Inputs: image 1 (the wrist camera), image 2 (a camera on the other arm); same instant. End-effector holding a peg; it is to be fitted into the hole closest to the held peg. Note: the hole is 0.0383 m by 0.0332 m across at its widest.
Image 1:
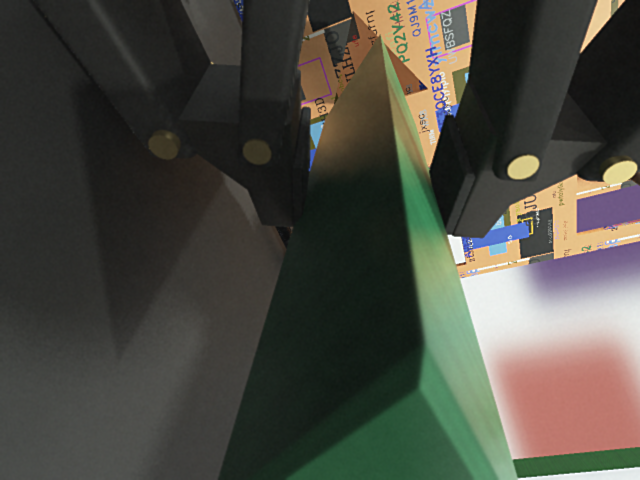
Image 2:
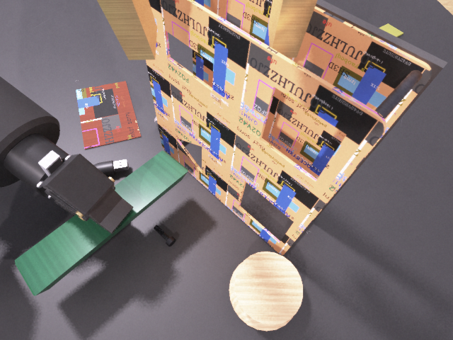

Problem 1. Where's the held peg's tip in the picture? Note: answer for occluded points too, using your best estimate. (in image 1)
[373, 93]

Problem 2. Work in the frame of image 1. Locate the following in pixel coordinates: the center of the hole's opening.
[370, 76]

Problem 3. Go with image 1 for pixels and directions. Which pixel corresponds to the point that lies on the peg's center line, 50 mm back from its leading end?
[374, 151]

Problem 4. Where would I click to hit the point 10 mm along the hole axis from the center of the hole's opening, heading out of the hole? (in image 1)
[371, 82]

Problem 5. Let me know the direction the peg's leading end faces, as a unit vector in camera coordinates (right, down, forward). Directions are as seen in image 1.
[0.11, -0.57, 0.81]

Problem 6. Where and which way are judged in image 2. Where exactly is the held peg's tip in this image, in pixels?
[178, 166]

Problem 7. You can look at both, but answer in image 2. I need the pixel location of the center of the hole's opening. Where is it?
[192, 153]

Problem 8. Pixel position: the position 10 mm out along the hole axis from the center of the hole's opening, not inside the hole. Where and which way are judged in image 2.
[183, 159]

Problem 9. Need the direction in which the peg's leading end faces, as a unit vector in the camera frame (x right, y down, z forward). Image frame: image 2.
[0.69, -0.60, 0.40]

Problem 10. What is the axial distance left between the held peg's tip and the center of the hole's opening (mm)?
17.0 mm

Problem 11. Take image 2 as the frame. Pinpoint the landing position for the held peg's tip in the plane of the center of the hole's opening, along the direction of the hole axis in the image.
[194, 154]

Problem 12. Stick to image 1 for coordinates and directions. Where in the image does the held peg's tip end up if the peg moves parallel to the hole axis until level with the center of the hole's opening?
[371, 81]

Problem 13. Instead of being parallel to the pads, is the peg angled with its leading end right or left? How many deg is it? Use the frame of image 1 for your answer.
Right, 3°

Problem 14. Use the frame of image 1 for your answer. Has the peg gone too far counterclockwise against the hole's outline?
No

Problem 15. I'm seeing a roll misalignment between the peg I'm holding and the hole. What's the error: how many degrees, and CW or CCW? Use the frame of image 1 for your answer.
22° CW

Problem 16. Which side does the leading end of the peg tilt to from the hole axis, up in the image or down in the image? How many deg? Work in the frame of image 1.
Up, 1°

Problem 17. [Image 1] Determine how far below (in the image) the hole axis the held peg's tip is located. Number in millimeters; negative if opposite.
+1.9

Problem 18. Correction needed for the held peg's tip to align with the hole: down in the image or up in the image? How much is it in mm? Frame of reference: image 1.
Up, 1.9 mm

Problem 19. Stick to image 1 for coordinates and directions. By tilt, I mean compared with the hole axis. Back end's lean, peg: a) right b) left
b

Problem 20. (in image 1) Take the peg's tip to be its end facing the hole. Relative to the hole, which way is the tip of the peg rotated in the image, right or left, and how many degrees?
Right, 2 degrees
